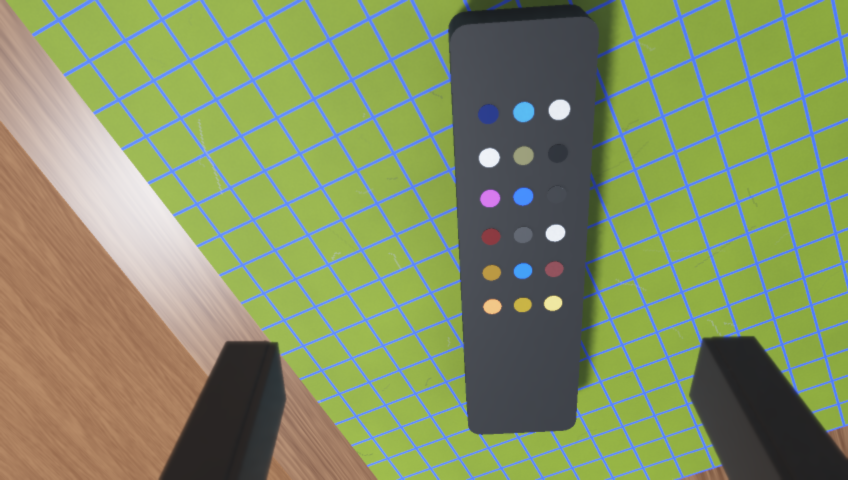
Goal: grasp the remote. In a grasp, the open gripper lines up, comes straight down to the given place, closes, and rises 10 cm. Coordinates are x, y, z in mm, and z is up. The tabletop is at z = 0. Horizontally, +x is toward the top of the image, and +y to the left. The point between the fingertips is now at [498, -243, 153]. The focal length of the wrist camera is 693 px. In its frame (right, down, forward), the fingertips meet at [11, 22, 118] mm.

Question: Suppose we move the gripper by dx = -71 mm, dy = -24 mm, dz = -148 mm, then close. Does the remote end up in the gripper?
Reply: Yes.
